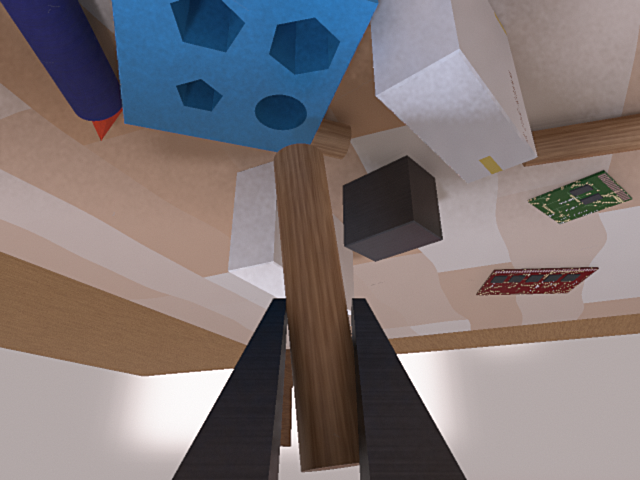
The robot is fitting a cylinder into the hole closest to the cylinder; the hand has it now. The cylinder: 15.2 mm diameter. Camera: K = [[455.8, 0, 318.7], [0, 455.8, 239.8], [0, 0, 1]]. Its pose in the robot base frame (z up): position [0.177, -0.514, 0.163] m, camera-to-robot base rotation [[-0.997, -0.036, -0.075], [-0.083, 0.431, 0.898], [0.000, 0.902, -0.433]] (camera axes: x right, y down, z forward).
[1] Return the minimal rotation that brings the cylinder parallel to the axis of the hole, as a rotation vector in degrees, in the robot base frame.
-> [-4, 6, 0]

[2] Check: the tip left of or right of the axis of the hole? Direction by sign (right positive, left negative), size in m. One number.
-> 0.0059

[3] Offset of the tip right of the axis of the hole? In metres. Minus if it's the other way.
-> 0.0059

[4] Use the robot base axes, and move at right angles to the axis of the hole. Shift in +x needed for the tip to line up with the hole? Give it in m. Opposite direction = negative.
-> 0.0059

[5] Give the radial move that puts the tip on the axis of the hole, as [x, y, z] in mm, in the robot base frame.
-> [5.9, -0.1, 0.0]

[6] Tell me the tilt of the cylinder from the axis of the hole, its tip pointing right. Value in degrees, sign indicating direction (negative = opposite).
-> -6.5

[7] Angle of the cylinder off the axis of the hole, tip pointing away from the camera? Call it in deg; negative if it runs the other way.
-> 3.9

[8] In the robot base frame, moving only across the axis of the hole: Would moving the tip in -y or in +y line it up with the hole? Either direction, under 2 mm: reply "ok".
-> ok

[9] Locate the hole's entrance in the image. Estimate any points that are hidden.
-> [280, 113]

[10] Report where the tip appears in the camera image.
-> [298, 160]

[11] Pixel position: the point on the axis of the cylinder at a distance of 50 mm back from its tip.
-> [317, 317]

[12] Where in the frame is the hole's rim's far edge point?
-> [280, 130]

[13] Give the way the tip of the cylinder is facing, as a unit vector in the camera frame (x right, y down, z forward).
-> [-0.12, -0.87, 0.48]

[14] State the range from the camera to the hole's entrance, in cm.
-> 15.1 cm

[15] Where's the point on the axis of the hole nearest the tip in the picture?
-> [278, 159]

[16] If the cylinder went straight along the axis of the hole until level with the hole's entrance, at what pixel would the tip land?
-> [299, 114]

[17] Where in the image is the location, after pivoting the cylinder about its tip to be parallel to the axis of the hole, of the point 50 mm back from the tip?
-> [294, 322]
